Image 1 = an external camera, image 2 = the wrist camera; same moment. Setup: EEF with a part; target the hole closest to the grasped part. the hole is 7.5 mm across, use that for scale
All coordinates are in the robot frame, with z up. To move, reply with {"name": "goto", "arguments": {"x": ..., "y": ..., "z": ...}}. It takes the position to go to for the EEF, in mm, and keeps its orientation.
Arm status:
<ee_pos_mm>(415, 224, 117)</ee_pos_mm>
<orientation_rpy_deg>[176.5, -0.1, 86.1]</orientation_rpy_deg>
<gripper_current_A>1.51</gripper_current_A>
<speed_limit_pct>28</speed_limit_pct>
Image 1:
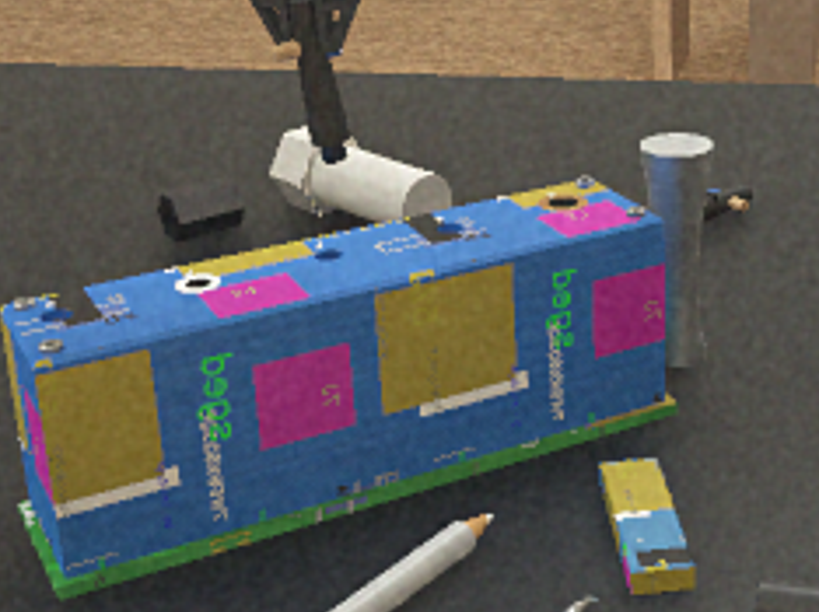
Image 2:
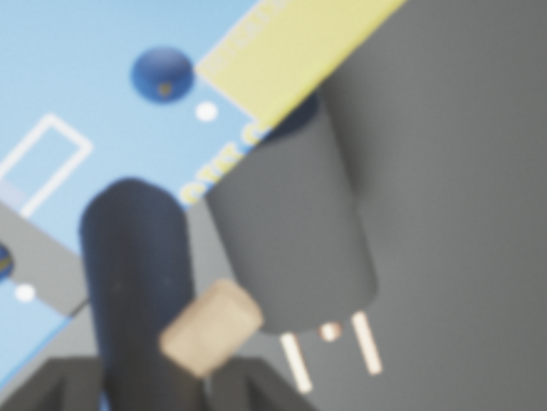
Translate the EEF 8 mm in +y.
{"name": "goto", "arguments": {"x": 415, "y": 232, "z": 117}}
